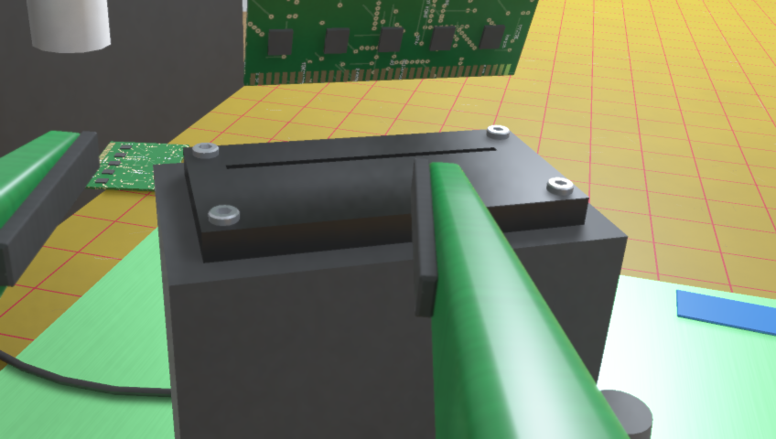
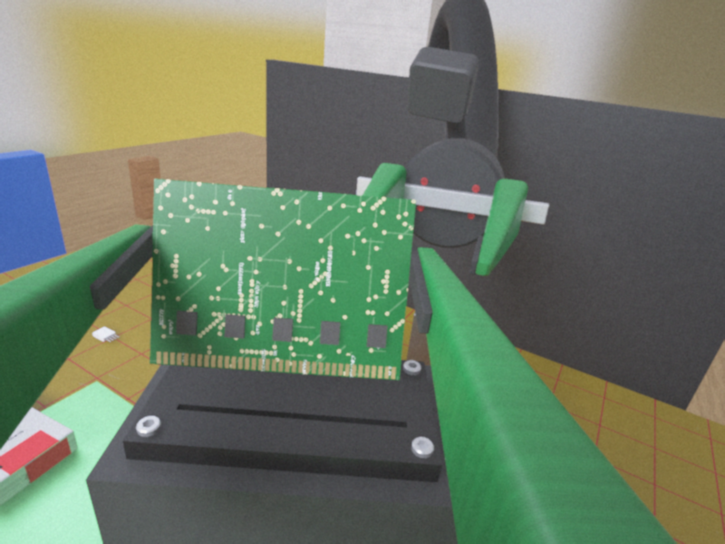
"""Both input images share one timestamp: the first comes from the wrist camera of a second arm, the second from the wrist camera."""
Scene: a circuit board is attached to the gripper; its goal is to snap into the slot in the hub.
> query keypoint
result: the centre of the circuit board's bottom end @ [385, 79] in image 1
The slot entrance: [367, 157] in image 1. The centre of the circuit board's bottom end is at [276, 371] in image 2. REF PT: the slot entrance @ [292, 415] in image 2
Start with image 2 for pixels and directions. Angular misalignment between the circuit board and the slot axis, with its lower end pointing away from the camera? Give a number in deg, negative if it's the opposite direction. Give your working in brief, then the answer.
If it were straight, the circuit board would be seen about 51° from end-on
It's seen about 70° from end-on
Its back end leans 70 - 51 = 19° farther from the camera, so its lower end points closer to the camera
Answer: -19

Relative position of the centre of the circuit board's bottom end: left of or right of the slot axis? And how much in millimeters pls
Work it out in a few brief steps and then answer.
Lower end at [276, 371], slot at [292, 415]
Gap along the axis ≈ 20.7 mm
Pushed straight in, it lands at [276, 422]
Its miss has a component of 16.8 px left
Scale that way ≈ 3.11 px/mm
Offset = 16.8 / 3.11 = 5.4 mm
Answer: 5.4 mm left

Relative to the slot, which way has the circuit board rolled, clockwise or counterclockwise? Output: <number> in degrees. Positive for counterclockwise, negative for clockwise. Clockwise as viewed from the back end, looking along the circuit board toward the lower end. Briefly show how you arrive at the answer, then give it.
Across its lower end, its midline runs from [156, 363] to [393, 379]
Matched to the slot, that would run from [157, 362] to [394, 379]
So it's rolled about 1° counterclockwise
Answer: 1

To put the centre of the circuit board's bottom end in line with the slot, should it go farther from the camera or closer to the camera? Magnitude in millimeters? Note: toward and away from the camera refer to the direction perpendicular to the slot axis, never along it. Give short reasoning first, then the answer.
Image 2: lower end at [276, 371], slot at [292, 415]
Image 1: lower end at [385, 79], slot at [367, 157]
Let g be the gap along the axis, d the offset away from image 2's camera, and s the offset to the right in image 2
s ≈ -5.4 mm
In image 2 it looks 12.8 mm out along the axis: 0.71 g + 0.7 d + 0.02 s = 12.8
In image 1 it looks 20.9 mm out along the axis: 0.92 g - 0.35 d - 0.17 s = 20.9
Solving: g = 20.7 mm, d = -2.6 mm
Answer: 2.6 mm farther

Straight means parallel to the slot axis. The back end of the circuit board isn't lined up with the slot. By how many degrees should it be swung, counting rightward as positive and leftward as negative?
-2°

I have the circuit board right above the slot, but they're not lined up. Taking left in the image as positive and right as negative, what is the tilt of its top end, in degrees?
-2°
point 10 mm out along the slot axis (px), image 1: [369, 122]
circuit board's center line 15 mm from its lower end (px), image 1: [395, 31]
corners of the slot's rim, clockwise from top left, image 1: [228, 165], [491, 147], [495, 150], [229, 168]
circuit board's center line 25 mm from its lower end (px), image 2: [281, 289]
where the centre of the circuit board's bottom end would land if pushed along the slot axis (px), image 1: [381, 151]
